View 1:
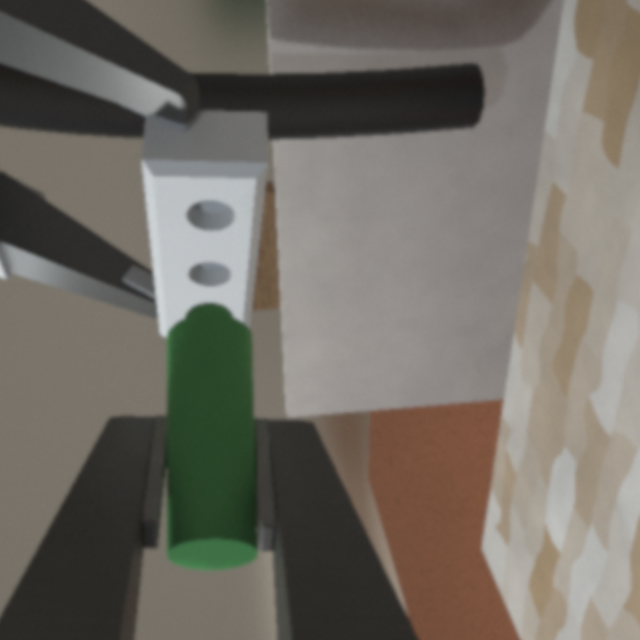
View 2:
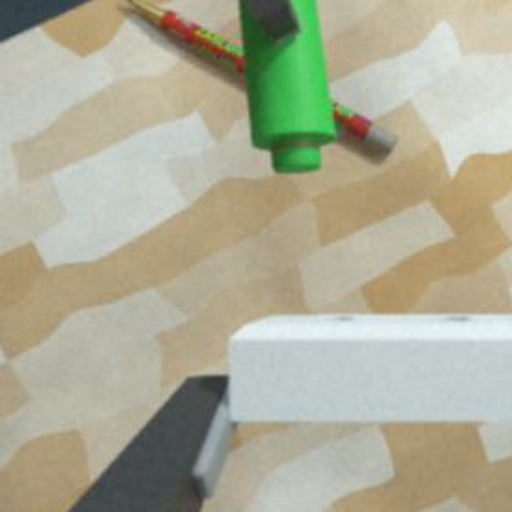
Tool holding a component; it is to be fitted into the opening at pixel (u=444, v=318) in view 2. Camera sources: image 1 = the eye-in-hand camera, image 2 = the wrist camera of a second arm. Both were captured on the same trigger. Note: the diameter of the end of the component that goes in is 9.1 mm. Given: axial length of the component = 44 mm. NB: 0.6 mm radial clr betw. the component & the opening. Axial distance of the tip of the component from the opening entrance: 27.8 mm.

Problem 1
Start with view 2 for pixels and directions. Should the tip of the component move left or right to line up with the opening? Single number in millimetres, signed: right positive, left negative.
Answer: 27
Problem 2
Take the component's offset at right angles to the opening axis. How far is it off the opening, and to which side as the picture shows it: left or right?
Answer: 27 mm to the left
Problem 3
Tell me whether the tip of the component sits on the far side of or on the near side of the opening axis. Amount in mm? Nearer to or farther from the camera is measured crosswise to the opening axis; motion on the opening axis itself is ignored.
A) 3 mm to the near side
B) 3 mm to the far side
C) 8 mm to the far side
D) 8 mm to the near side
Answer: B
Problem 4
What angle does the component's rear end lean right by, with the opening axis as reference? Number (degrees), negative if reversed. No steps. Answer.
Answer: -6.4
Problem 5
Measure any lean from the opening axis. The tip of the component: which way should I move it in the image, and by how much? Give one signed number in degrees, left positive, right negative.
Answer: 6.4°
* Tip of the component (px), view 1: (209, 316)
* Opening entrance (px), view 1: (209, 274)
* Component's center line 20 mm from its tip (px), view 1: (210, 411)
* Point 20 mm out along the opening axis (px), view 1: (207, 349)
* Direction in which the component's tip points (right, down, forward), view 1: [-0.02, -0.80, 0.60]
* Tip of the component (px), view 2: (297, 169)
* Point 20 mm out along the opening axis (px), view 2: (444, 211)
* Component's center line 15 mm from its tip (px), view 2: (288, 88)
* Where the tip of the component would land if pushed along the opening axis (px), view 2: (299, 318)
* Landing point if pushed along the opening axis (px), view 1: (212, 199)
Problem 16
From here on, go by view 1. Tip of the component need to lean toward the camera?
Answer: Yes
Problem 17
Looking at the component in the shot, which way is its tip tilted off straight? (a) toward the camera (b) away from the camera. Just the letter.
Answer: b
